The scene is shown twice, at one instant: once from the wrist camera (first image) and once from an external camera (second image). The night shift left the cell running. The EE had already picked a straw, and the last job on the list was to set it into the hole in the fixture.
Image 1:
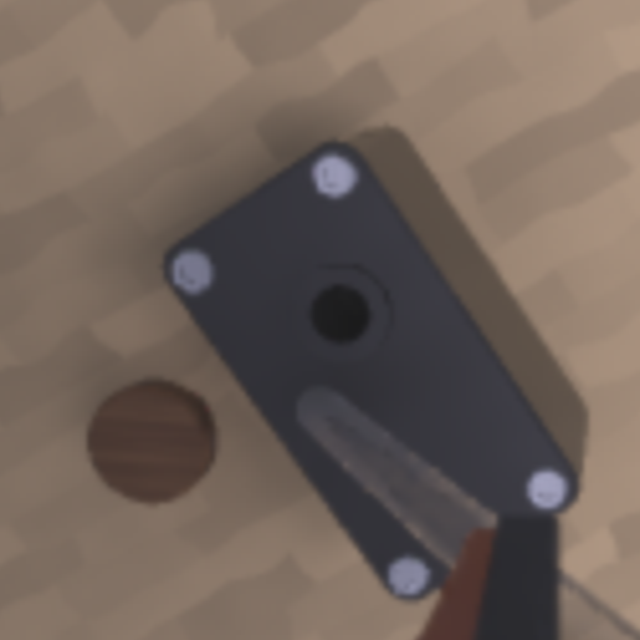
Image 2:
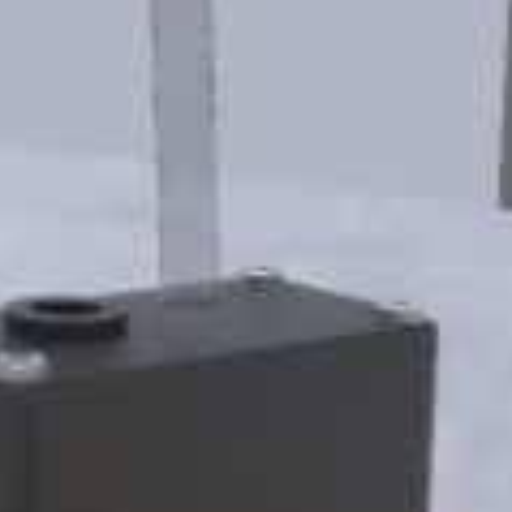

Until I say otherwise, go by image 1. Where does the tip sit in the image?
x=319, y=410
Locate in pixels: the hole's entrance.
x=340, y=314
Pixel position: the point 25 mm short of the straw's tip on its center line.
x=350, y=436
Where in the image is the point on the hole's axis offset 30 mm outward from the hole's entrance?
x=307, y=343
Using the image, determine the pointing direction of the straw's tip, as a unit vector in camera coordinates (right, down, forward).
[-0.34, -0.22, 0.92]
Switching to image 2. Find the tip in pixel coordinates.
x=191, y=302
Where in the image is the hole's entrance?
x=65, y=307
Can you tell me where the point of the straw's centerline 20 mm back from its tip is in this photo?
x=186, y=151
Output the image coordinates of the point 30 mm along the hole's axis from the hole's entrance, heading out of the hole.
x=70, y=77
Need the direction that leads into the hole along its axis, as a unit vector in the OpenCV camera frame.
[-0.03, 0.98, 0.19]
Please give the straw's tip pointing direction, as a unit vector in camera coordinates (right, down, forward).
[0.04, 0.99, -0.16]
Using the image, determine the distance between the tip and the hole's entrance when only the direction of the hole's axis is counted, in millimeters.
1.6
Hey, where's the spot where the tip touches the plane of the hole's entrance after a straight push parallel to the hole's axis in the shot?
x=190, y=314
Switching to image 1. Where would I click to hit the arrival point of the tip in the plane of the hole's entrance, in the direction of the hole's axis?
x=321, y=408
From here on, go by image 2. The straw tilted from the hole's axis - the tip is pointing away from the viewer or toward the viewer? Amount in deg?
20 degrees toward
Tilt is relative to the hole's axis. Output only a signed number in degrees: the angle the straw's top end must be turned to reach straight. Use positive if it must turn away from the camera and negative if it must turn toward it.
-20
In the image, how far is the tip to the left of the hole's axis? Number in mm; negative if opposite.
-16.2
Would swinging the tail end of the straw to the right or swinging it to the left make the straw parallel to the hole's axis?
Right
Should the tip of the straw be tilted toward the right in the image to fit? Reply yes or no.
no
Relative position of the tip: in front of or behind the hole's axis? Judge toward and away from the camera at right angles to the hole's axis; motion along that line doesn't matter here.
In front
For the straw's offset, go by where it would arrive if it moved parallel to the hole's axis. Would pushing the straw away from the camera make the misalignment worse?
No
